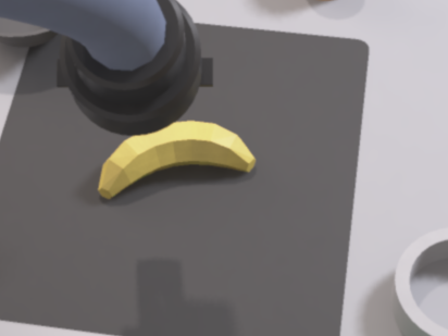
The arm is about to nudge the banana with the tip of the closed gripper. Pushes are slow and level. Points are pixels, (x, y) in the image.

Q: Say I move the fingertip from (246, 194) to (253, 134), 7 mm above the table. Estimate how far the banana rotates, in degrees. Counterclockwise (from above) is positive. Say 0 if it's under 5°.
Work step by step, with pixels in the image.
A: In the image, it goes mostly up.
The center of mass is at (172, 151). Projected to the push's height, it's at (172, 156).
The push's line passes right of the center of mass.
Pushing up, right of the center of mass, turns it counterclockwise.
Answer: 31
